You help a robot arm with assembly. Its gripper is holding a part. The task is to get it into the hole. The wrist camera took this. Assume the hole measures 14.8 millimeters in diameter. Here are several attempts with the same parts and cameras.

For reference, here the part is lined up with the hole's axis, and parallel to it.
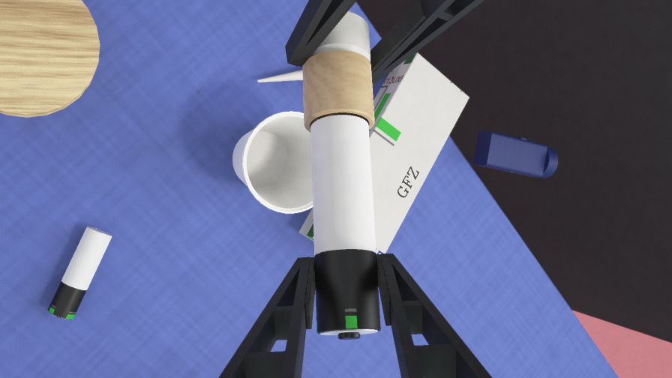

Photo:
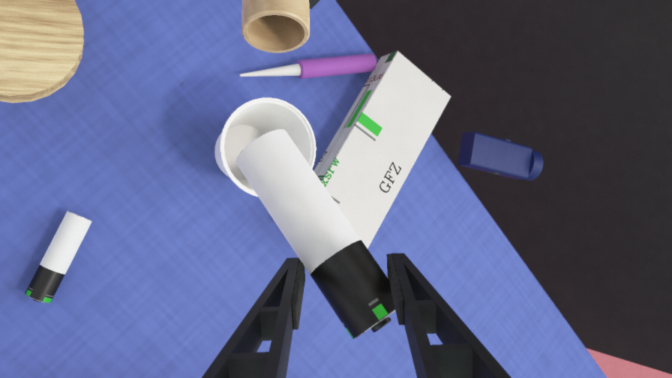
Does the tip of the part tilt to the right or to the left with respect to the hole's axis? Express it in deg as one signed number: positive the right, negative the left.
-32
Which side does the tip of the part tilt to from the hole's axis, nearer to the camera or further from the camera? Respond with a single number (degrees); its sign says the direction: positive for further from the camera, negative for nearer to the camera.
-4
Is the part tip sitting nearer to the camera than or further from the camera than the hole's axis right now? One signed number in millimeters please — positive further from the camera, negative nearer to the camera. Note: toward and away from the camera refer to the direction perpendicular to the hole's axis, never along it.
4

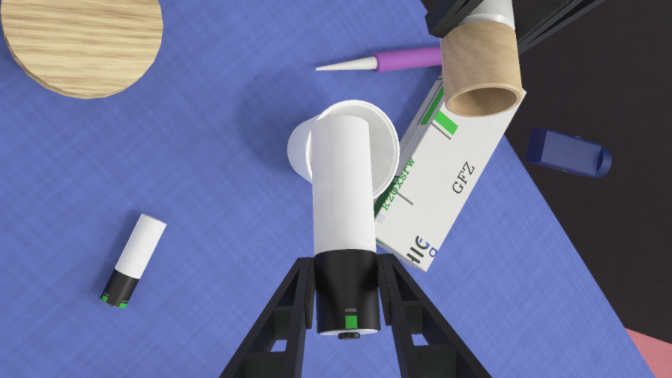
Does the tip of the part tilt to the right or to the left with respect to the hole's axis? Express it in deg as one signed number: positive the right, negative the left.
-2
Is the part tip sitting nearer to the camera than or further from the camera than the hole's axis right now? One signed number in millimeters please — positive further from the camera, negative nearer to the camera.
7

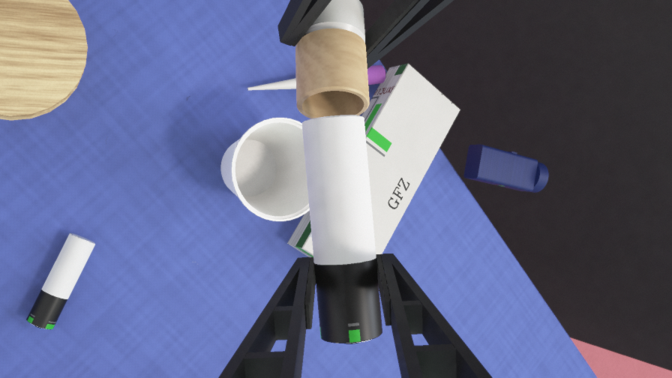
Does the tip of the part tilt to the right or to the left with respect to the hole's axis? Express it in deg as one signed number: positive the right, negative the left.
-3
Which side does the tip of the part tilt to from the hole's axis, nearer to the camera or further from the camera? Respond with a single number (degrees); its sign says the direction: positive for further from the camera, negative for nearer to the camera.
-20
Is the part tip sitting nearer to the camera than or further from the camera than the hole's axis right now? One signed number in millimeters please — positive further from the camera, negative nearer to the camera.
-4

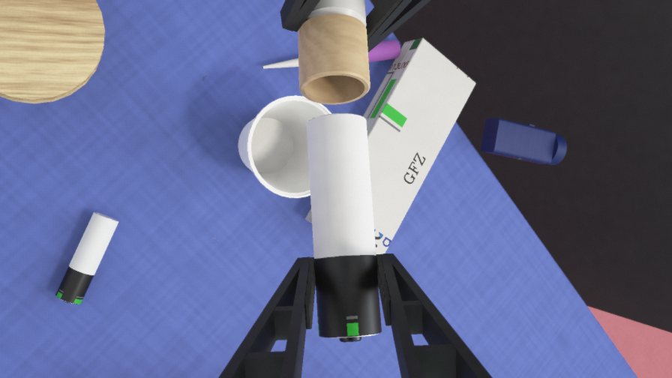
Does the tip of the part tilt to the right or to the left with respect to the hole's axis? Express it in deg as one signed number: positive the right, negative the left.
-1
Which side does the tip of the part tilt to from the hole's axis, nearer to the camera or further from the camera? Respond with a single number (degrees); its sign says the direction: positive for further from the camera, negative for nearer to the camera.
-8
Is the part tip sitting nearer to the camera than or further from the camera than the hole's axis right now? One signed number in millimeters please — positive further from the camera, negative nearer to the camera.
-2

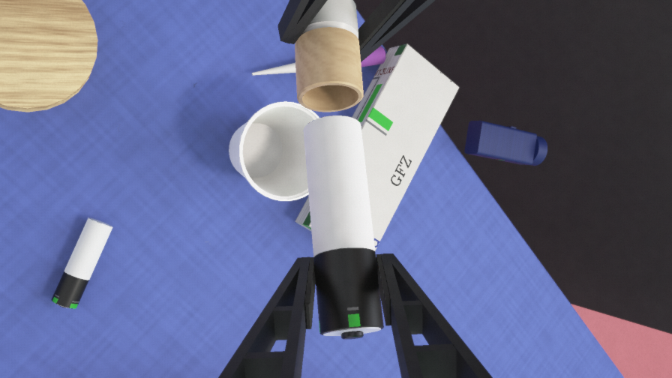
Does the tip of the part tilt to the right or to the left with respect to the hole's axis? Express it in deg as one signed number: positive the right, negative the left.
-2
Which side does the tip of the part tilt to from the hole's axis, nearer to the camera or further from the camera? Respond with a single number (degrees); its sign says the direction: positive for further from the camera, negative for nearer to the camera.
1
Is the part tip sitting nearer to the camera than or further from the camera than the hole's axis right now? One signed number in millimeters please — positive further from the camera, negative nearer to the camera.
-6

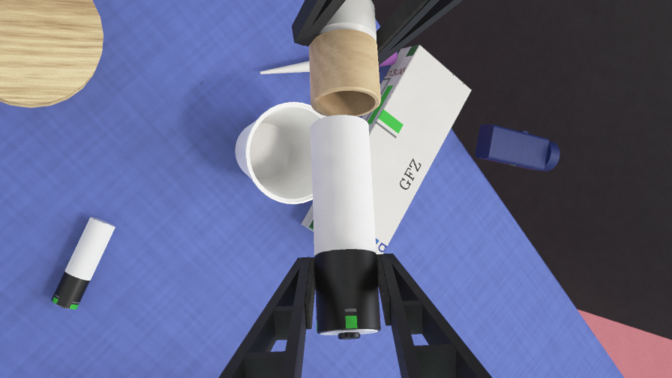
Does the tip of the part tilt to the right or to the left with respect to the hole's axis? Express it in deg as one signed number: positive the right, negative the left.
0
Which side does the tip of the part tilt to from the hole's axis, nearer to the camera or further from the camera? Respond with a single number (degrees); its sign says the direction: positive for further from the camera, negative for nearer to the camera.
0
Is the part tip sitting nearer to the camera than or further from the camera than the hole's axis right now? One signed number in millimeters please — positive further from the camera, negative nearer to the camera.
1

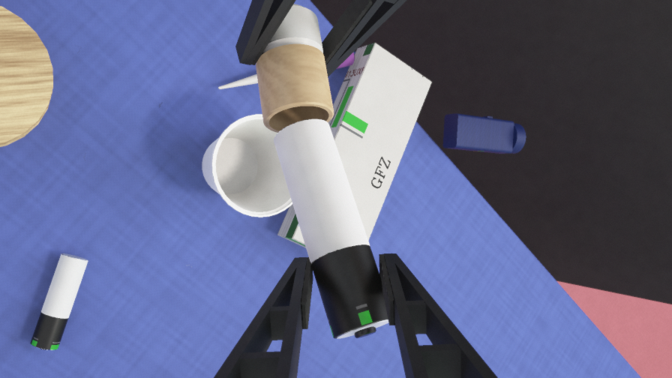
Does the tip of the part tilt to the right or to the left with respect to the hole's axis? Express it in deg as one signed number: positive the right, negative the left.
-8
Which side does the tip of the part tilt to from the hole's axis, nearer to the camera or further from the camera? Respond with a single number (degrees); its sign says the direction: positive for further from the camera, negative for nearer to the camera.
1
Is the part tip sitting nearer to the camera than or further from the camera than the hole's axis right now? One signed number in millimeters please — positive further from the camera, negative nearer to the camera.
2
